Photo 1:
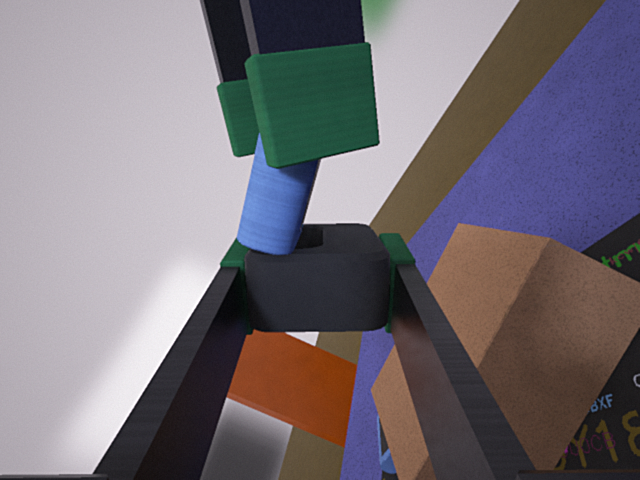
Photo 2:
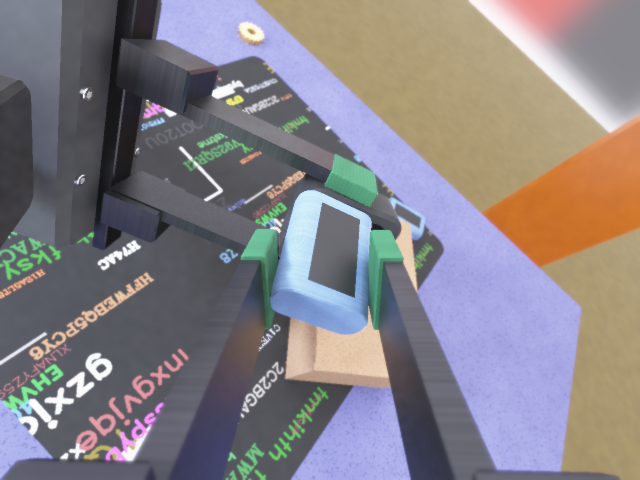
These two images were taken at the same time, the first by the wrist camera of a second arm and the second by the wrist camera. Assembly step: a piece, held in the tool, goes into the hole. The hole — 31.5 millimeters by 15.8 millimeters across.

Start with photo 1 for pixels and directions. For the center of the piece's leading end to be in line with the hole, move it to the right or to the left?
Right
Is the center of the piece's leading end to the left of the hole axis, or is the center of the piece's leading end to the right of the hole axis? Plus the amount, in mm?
7.9 mm left
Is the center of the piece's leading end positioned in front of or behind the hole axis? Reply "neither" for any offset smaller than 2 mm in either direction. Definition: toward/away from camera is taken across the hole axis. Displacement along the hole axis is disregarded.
In front
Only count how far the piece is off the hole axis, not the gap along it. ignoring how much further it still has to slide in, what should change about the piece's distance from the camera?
make it farther
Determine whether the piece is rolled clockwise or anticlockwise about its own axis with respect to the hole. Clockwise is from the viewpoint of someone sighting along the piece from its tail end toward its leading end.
Clockwise
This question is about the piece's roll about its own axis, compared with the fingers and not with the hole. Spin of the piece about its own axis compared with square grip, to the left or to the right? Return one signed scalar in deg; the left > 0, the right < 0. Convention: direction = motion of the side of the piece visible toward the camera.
27
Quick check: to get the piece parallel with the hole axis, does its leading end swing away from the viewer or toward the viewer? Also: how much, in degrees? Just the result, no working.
5 deg toward
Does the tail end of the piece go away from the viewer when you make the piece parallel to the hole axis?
Yes
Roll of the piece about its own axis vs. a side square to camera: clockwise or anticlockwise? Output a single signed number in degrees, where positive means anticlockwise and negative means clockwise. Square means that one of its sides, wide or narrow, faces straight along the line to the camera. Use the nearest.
-7
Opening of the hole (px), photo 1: [298, 235]
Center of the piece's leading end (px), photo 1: [271, 235]
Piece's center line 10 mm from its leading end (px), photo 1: [280, 201]
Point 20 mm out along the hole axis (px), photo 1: [296, 171]
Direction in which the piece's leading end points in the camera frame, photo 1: [-0.27, 0.92, 0.28]
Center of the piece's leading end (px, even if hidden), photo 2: [333, 214]
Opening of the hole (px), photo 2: [348, 233]
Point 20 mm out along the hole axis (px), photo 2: [354, 262]
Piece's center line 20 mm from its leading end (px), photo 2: [327, 253]
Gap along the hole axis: 2.5 mm
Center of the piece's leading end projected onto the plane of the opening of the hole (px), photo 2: [332, 211]
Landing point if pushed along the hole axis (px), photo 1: [272, 243]
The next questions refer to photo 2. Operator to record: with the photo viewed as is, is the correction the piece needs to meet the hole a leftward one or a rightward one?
Rightward
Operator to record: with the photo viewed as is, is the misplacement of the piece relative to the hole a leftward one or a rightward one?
Leftward
